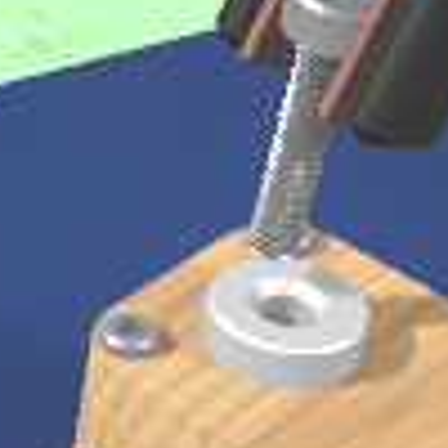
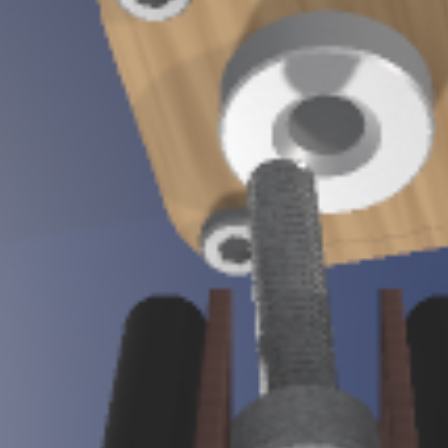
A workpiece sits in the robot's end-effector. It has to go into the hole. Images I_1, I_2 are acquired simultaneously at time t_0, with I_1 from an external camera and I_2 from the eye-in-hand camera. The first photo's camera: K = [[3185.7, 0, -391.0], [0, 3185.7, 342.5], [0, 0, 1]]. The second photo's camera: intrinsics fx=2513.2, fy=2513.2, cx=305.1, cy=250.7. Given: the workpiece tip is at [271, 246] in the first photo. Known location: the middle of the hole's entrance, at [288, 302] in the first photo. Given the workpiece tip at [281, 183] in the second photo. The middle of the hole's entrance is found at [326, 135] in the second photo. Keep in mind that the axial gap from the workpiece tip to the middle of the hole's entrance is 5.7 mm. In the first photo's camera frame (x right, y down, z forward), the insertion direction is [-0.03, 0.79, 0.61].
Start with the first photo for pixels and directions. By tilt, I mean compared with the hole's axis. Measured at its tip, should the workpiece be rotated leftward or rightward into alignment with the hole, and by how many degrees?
Rightward, 3°

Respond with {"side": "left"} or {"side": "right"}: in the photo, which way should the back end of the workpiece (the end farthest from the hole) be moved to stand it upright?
{"side": "left"}
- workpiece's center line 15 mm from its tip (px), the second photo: [291, 304]
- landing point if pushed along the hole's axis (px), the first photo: [263, 286]
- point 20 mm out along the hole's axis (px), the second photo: [328, 296]
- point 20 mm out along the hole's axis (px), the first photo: [318, 158]
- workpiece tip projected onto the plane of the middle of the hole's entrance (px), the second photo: [281, 139]
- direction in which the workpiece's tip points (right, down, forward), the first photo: [-0.08, 0.76, 0.64]

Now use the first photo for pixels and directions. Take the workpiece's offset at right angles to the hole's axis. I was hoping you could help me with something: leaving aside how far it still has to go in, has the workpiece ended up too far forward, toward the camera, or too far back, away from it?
back

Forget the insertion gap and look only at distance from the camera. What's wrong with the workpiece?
Too far from the camera.

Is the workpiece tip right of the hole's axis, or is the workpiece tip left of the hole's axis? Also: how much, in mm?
3.1 mm left

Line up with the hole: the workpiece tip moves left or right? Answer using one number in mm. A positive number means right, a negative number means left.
3.1
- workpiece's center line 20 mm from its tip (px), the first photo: [311, 104]
